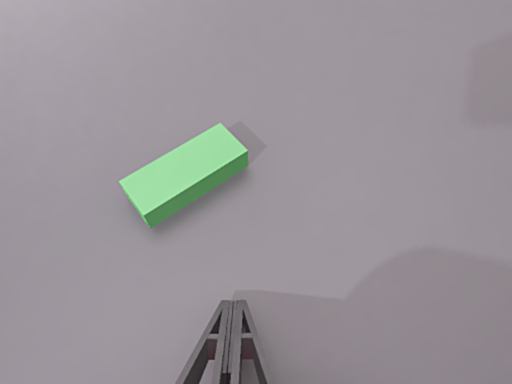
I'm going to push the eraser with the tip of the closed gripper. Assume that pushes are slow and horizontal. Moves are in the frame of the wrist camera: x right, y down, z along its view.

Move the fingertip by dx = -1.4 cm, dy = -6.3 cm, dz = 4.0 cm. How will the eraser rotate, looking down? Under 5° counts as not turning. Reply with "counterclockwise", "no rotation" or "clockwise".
counterclockwise

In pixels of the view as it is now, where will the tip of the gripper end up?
(209, 154)

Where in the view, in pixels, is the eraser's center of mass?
(187, 173)
